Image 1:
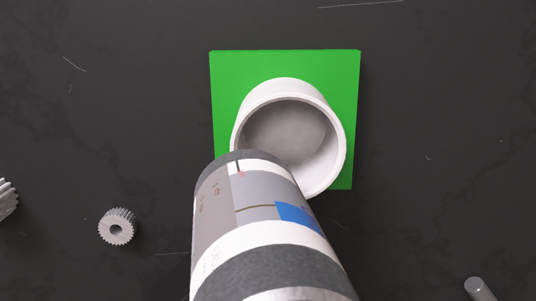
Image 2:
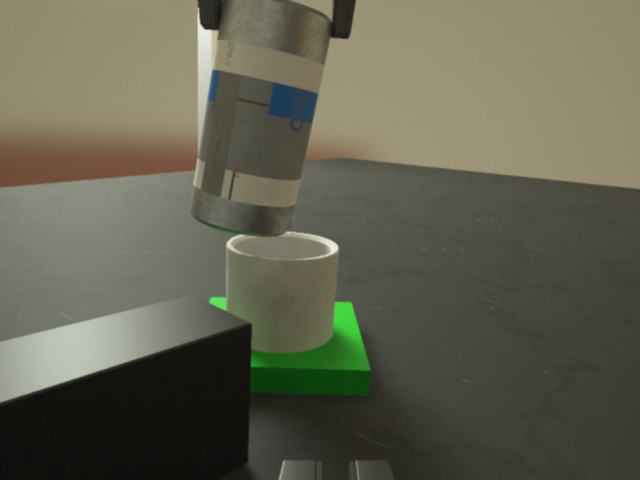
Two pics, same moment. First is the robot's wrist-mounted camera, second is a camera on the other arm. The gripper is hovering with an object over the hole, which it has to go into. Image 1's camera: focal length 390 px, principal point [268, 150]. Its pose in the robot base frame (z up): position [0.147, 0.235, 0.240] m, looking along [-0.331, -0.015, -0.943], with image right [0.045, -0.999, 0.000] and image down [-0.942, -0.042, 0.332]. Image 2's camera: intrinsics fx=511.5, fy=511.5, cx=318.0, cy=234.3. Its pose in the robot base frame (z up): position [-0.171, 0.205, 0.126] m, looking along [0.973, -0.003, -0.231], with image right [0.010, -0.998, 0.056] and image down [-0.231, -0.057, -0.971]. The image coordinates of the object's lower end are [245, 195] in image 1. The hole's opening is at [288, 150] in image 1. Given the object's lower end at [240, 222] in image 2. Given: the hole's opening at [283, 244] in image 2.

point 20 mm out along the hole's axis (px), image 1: [290, 165]
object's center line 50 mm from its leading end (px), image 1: [260, 258]
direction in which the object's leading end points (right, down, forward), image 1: [-0.16, -0.34, 0.93]
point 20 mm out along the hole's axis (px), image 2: [284, 206]
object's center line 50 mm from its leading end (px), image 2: [259, 116]
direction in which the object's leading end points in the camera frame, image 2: [-0.21, 0.95, 0.23]
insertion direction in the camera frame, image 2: [-0.06, 0.97, 0.23]
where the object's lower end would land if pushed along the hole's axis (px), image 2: [239, 251]
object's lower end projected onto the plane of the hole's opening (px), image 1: [247, 182]
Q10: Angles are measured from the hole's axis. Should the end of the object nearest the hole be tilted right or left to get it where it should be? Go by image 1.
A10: right
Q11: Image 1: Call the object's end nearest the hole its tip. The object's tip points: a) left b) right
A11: a
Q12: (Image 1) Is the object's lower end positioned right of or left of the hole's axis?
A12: left
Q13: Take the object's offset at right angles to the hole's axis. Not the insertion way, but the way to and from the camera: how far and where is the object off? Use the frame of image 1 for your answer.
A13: 17 mm too far from the camera
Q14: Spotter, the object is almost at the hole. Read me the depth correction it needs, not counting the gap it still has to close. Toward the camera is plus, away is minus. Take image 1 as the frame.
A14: +17 mm
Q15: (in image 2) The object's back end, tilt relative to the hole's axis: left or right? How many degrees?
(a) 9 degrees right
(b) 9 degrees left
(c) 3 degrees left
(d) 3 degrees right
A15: a
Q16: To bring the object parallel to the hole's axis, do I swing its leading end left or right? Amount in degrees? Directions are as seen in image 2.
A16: right, 9 degrees
